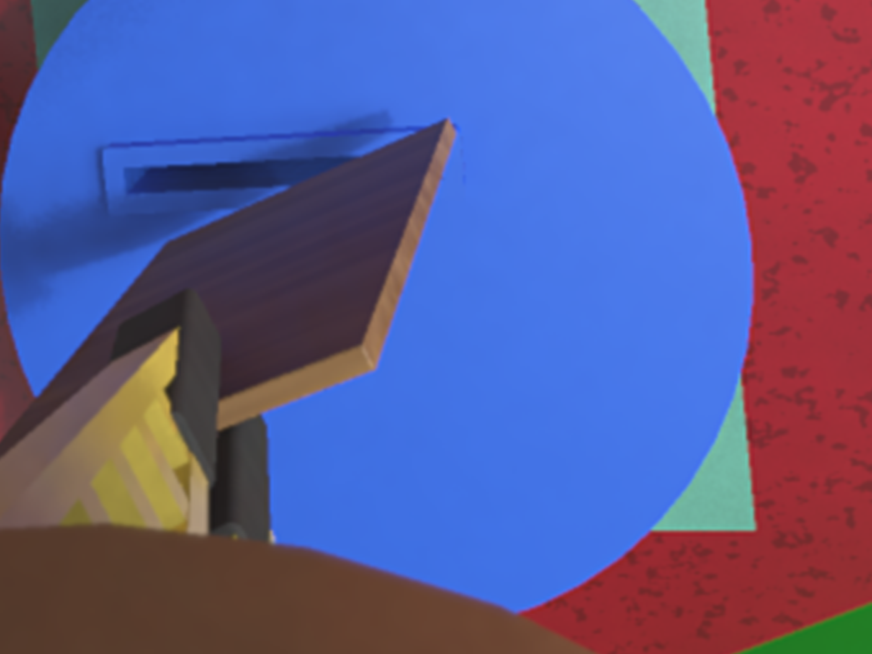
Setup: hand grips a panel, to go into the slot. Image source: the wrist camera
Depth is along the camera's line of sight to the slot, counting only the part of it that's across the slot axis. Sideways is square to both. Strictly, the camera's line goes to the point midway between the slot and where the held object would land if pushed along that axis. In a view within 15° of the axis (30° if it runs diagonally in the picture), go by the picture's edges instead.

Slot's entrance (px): (279, 173)
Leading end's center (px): (306, 189)
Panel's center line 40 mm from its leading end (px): (242, 291)
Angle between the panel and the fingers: 17 degrees
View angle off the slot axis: 19 degrees
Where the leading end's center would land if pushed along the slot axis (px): (314, 170)
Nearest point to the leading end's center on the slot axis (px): (269, 191)
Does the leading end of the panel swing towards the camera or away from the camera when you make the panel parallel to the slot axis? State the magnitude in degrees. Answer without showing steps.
Away, 6 degrees
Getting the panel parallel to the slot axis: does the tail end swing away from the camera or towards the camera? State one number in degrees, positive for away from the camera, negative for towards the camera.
-6
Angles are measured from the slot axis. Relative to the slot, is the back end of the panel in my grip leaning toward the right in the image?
No
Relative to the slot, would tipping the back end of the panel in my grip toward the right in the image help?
Yes
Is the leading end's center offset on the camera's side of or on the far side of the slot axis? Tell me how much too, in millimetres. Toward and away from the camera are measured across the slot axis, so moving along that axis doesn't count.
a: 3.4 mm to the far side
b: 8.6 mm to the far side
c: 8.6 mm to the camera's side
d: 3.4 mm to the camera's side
d
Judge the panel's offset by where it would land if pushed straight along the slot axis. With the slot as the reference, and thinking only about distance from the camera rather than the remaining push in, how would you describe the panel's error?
Closer to the camera than the target
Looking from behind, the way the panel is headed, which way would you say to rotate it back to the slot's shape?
Clockwise.
